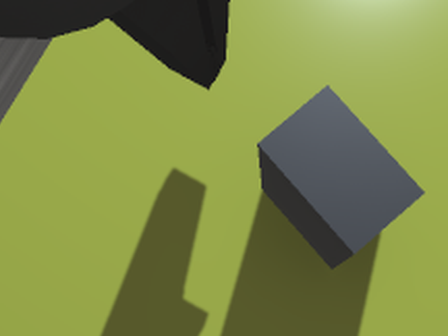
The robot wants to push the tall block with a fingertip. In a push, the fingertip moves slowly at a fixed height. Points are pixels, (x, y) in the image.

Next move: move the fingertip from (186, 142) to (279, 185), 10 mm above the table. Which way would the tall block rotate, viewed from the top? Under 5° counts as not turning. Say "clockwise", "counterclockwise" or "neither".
neither
